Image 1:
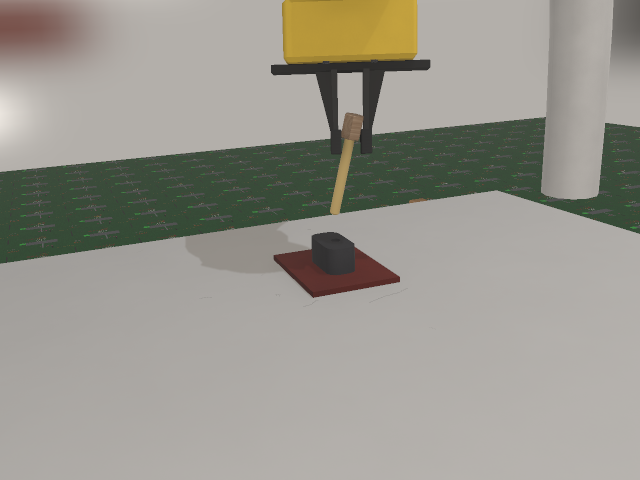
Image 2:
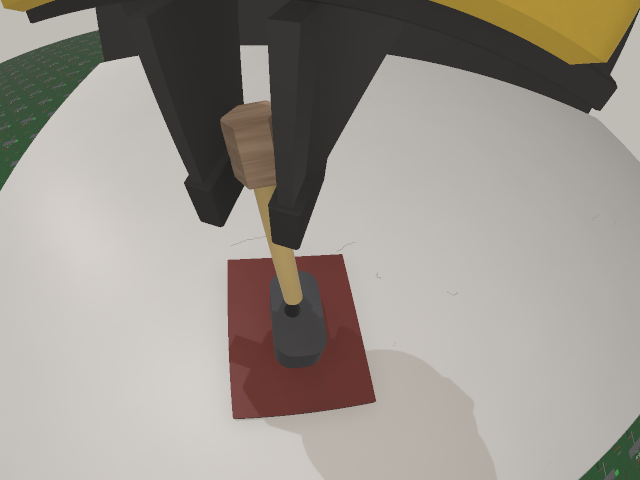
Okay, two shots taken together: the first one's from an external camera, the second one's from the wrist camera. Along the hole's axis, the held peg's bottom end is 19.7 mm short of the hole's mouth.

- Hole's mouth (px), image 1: [335, 240]
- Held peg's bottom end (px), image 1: [334, 213]
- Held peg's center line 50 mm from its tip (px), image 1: [347, 150]
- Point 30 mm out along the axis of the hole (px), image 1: [334, 202]
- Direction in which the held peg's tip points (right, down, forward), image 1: [-0.18, 0.92, 0.34]
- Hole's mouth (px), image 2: [292, 310]
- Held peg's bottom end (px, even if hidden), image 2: [293, 298]
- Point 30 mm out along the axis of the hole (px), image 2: [297, 276]
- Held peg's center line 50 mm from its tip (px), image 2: [270, 200]
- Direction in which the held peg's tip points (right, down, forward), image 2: [0.07, 0.68, 0.73]
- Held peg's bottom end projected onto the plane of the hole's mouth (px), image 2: [290, 318]
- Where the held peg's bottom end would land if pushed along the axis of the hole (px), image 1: [334, 238]

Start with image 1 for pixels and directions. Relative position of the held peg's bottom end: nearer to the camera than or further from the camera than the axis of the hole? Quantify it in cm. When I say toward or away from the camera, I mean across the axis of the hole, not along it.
Further, 0.4 cm

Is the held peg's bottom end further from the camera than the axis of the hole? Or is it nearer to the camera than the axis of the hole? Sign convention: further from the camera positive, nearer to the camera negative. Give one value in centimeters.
0.4

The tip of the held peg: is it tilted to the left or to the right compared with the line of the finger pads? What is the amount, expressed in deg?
Left, 12 degrees

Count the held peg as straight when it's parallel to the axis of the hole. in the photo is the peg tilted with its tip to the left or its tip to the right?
left

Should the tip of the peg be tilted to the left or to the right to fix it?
The tip should be tilted to the right.

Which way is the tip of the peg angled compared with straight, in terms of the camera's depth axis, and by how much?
Away from the camera, 2°

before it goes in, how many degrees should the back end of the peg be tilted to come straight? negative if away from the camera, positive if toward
-2°

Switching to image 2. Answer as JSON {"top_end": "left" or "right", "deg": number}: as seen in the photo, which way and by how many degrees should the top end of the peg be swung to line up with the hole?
{"top_end": "right", "deg": 12}

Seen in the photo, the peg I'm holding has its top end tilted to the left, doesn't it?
Yes
